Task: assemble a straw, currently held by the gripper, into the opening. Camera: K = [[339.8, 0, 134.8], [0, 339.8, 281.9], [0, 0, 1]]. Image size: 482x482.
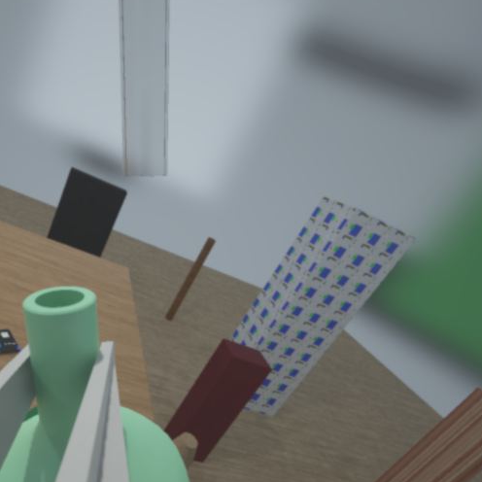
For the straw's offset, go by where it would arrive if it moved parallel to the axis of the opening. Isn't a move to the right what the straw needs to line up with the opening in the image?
No
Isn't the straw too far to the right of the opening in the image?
Yes
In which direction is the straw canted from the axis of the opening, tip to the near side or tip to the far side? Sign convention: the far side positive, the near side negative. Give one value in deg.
-0.2
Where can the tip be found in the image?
(145, 175)
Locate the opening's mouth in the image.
(59, 298)
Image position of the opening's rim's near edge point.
(57, 307)
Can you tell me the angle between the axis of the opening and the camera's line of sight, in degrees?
69.0 degrees
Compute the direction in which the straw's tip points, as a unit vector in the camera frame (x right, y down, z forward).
[0.02, 0.95, 0.33]
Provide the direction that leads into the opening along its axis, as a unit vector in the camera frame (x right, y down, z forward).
[0.02, 0.94, 0.33]
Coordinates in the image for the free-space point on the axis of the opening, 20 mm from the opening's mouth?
(50, 205)
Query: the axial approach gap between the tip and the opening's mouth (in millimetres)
25.1 mm
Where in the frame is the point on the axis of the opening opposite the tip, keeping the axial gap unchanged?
(47, 178)
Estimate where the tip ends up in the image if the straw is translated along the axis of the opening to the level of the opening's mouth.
(146, 291)
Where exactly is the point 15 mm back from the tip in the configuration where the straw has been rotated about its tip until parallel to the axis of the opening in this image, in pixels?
(144, 92)
